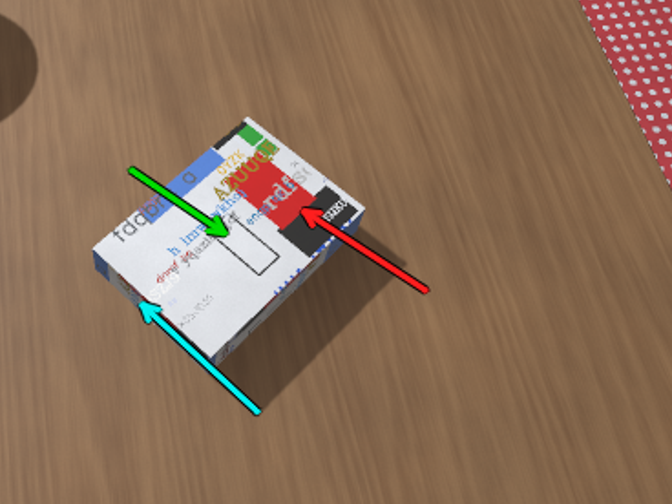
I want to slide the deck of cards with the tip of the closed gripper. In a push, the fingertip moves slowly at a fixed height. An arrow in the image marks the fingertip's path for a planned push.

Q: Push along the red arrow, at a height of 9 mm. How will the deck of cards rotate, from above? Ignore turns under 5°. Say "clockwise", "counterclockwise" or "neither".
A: counterclockwise
